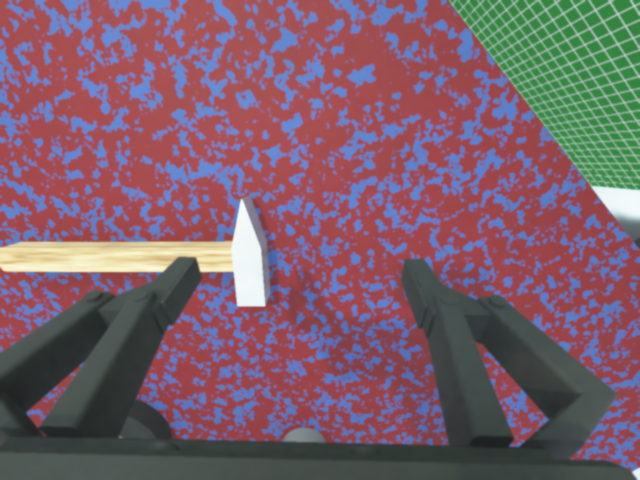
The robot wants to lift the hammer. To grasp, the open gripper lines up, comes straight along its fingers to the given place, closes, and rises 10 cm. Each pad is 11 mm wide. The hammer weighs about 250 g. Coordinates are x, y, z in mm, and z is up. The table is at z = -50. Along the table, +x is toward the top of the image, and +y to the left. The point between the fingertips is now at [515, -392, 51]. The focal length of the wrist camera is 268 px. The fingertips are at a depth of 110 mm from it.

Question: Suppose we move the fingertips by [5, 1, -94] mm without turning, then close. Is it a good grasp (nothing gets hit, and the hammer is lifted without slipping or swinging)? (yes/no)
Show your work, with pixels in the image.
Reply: Open fingertips: [254, 214] and [366, 214]
Their height above the table: 7 mm
Way in: a finger hits the hammer at [240, 230].
Answer: no

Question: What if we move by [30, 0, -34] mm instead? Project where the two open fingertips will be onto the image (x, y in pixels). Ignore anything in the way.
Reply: [222, 186] and [388, 187]

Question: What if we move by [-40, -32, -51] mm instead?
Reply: [294, 296] and [425, 297]

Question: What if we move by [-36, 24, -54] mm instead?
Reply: [207, 288] and [337, 289]

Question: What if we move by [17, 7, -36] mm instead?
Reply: [213, 212] and [372, 213]
